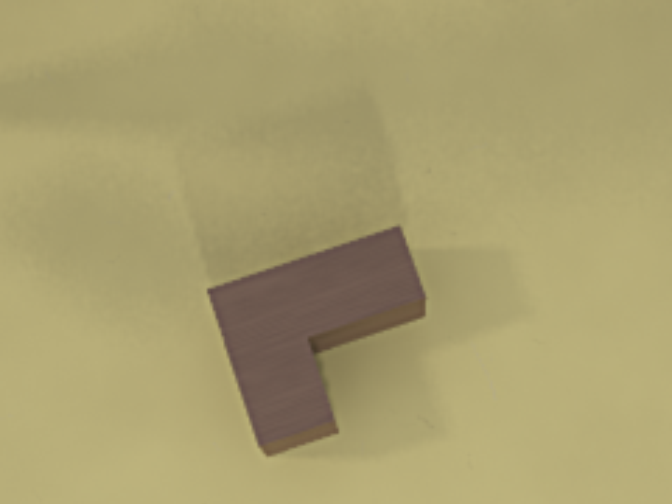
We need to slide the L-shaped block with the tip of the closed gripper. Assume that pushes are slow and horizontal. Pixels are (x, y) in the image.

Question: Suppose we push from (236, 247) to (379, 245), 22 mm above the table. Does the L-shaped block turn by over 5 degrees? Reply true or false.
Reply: true
